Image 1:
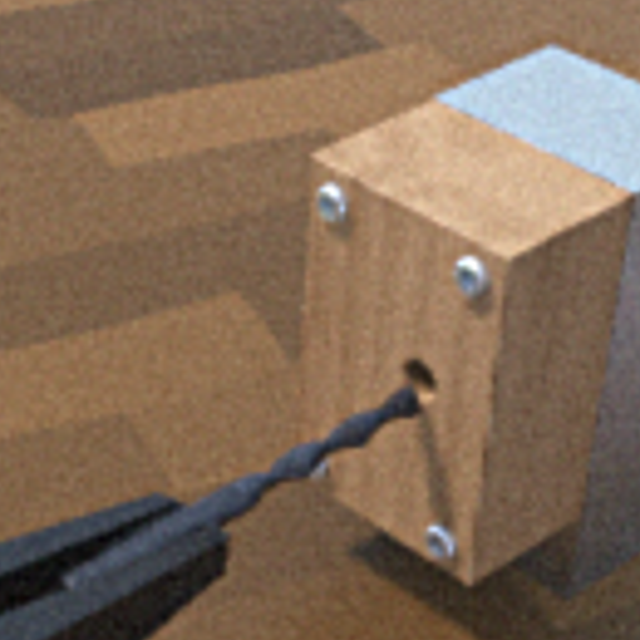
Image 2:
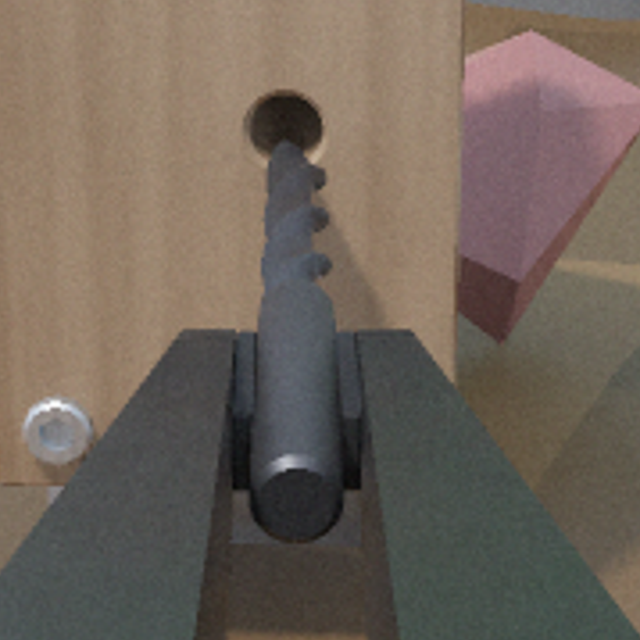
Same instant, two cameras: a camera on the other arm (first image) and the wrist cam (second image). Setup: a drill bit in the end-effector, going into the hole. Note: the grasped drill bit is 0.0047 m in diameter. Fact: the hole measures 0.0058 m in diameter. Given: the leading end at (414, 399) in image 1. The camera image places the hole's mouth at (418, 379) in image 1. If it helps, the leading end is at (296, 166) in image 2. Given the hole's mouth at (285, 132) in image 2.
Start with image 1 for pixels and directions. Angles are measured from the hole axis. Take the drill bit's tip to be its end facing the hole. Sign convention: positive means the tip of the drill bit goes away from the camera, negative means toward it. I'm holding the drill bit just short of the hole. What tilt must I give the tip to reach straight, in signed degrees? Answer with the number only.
-4.0
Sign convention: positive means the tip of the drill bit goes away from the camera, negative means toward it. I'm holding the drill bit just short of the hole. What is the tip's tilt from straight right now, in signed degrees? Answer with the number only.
4.0
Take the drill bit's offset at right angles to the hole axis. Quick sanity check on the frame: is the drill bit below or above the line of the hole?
Below
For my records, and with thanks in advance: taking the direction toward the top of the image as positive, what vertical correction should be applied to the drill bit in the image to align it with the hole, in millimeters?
+2.2 mm
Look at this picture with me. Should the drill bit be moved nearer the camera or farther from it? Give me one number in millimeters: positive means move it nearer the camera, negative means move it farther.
+1.0 mm
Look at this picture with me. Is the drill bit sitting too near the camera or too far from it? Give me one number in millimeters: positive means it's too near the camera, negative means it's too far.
-1.0 mm
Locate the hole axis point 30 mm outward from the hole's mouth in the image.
(270, 460)
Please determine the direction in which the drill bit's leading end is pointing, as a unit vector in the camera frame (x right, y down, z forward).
[0.71, -0.38, 0.59]
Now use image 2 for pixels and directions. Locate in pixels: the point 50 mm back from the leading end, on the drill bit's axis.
(296, 378)
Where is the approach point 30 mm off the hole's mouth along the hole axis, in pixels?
(260, 256)
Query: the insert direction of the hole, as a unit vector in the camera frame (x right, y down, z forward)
[0.05, -0.37, 0.93]
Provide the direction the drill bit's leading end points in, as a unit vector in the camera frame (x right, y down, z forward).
[0.00, -0.33, 0.95]
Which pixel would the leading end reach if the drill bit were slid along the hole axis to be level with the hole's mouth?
(297, 160)
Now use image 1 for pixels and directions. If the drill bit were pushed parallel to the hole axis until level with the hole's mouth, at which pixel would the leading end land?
(421, 395)
